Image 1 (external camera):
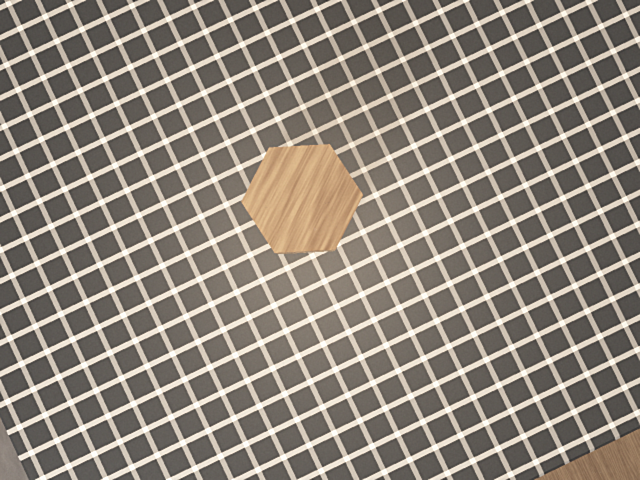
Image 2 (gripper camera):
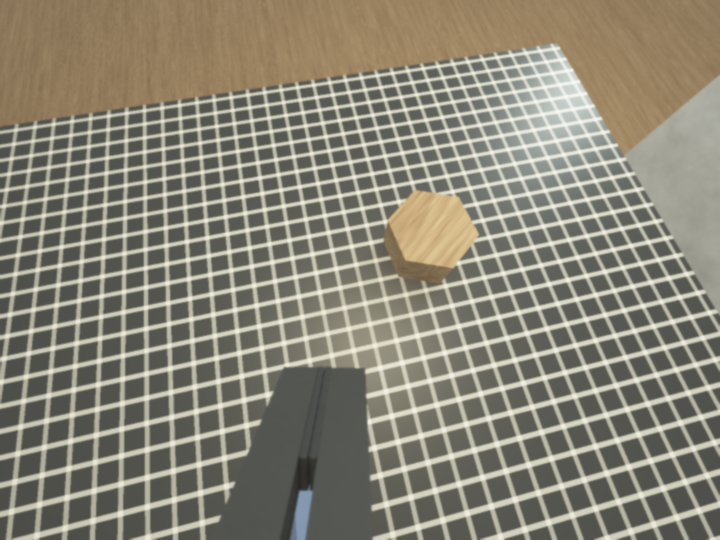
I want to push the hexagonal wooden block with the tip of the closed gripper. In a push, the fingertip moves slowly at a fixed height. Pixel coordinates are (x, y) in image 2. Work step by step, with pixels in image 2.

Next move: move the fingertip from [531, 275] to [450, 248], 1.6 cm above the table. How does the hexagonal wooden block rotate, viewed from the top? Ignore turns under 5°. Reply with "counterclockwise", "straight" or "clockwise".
Center of mass: [427, 238]
Looking along the push, its line passes 0.1 cm left of the center of mass.
That leaves almost no lever to turn it.
Answer: straight
